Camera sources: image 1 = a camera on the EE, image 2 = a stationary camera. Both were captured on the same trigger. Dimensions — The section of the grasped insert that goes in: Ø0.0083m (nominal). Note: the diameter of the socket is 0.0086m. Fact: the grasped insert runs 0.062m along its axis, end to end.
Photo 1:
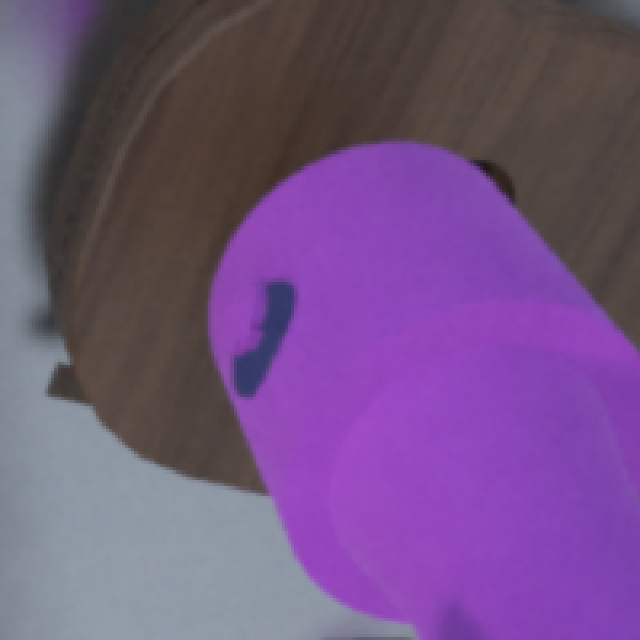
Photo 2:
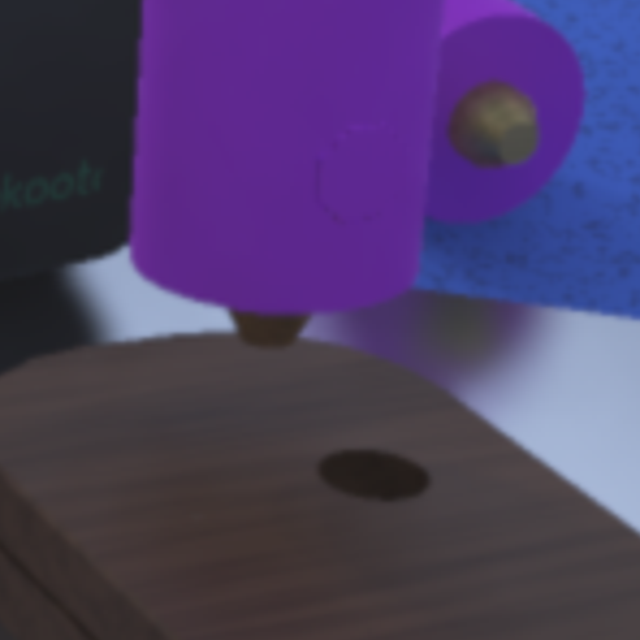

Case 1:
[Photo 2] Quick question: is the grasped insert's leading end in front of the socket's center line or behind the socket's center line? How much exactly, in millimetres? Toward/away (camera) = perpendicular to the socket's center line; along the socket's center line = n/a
7 mm behind
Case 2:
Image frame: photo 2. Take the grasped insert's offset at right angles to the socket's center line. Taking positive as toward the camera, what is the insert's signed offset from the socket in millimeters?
-7 mm
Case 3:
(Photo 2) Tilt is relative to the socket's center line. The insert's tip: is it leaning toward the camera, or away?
toward
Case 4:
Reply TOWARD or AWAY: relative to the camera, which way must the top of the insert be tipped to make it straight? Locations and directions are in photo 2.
TOWARD
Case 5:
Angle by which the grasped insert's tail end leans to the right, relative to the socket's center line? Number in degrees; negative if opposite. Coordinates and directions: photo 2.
-3
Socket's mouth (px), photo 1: (460, 215)
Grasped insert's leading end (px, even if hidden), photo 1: (341, 262)
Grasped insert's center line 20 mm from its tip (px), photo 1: (414, 384)
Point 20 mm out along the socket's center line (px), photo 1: (563, 323)
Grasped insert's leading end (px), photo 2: (267, 338)
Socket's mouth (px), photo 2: (373, 474)
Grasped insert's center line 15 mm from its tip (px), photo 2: (281, 154)
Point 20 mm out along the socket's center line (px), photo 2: (409, 232)
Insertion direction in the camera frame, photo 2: [-0.03, 0.88, 0.47]
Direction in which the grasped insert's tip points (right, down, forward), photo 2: [0.01, 0.90, 0.43]
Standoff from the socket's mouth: 7 mm
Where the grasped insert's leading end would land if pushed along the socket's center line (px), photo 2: (257, 421)
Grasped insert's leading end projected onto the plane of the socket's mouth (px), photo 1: (314, 226)
